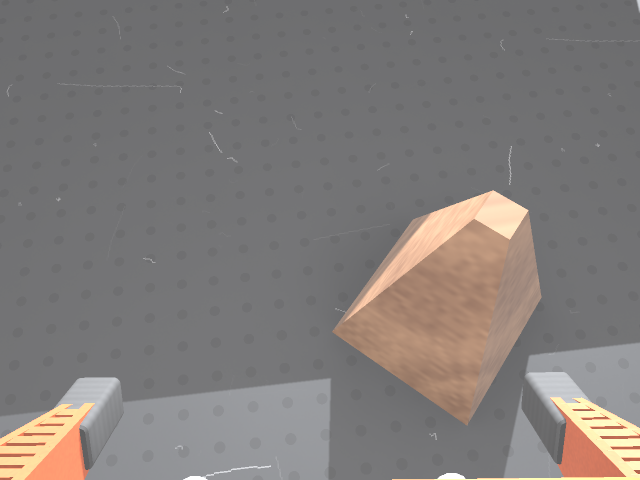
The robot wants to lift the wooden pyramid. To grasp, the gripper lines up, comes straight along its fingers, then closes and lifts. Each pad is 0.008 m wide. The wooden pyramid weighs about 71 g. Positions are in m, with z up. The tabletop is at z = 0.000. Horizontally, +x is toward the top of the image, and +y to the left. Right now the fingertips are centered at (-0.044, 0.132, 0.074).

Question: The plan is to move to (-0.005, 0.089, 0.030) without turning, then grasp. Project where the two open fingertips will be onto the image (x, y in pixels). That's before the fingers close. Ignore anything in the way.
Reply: (308, 301) and (590, 297)

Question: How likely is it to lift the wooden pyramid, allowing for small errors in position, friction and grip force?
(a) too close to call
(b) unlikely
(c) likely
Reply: a

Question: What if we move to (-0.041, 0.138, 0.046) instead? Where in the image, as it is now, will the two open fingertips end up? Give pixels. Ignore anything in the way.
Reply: (137, 403) and (470, 399)

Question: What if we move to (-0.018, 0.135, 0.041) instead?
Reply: (162, 328) and (468, 324)
